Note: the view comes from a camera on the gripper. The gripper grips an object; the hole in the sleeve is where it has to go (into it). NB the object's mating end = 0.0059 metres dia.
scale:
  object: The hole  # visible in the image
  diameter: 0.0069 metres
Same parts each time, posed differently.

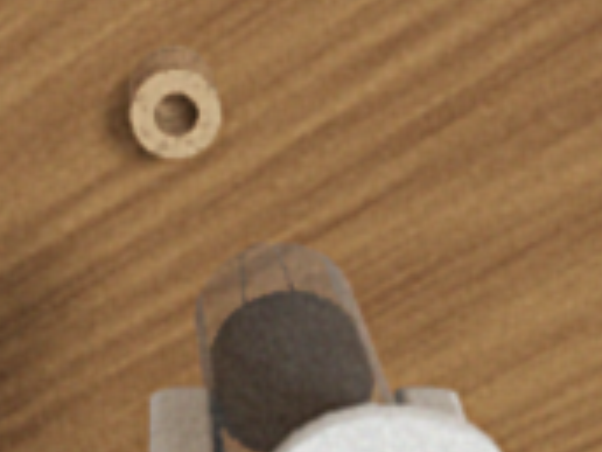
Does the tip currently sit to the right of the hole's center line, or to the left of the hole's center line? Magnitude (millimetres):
right, 6.6 mm
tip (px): x=260, y=262
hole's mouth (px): x=176, y=114

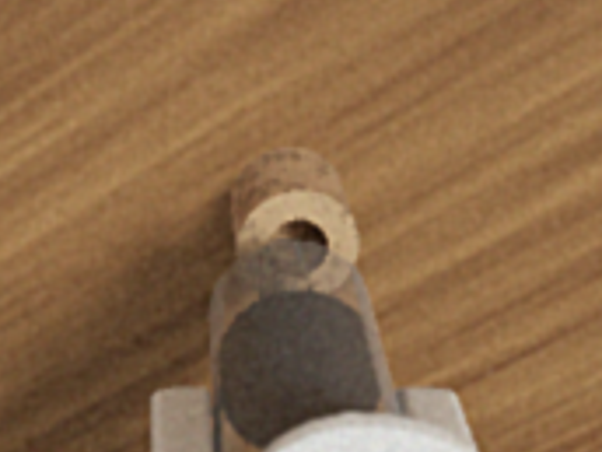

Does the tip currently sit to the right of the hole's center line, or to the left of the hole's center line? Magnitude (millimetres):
left, 2.0 mm
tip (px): x=280, y=257
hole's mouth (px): x=297, y=248

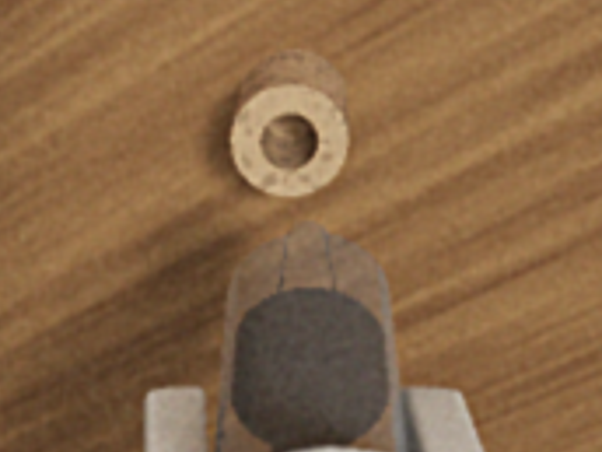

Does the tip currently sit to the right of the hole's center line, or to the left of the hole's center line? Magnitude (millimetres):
right, 2.6 mm
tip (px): x=306, y=240
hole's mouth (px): x=289, y=142

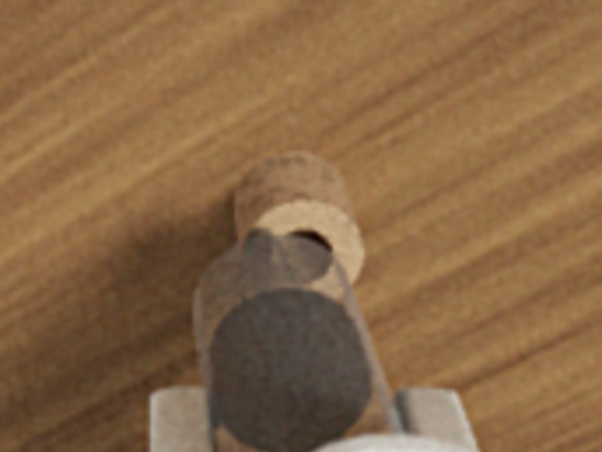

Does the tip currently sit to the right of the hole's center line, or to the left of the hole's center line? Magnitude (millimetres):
left, 4.5 mm
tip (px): x=257, y=246
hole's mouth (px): x=302, y=257

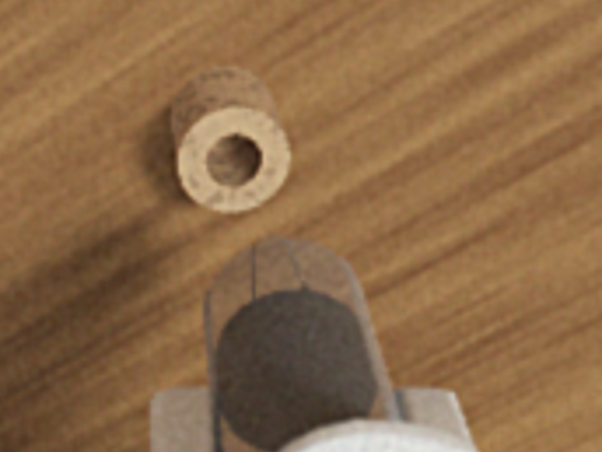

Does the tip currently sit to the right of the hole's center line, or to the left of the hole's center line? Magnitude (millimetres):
right, 1.5 mm
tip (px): x=272, y=254
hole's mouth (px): x=234, y=161

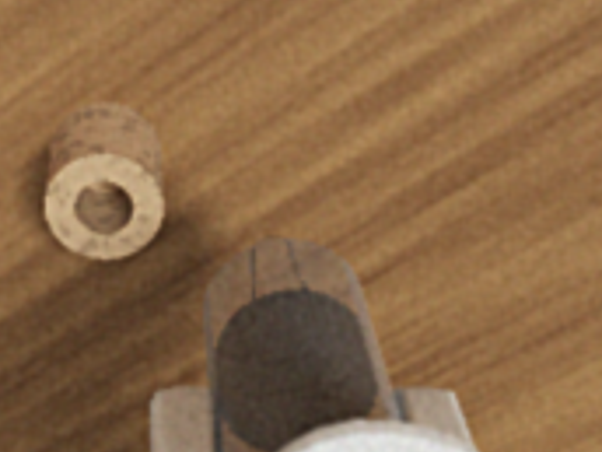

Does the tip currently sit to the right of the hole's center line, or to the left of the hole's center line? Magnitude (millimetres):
right, 18.5 mm
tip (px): x=272, y=254
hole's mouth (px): x=104, y=208

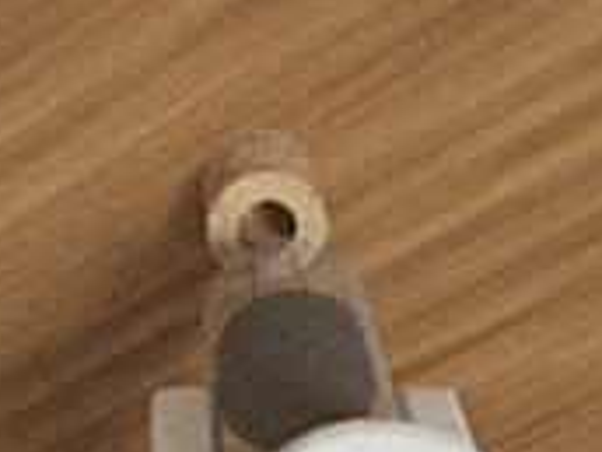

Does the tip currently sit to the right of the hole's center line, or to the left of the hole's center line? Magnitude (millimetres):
0.0 mm
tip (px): x=272, y=254
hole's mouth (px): x=267, y=228

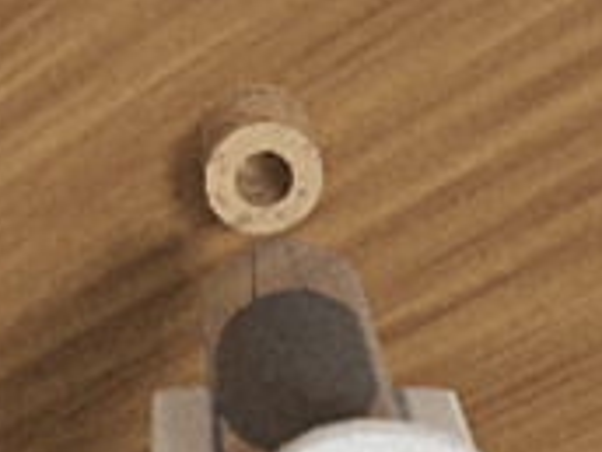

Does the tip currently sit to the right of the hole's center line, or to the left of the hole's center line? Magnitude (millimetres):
left, 0.7 mm
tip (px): x=272, y=254
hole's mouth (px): x=264, y=179
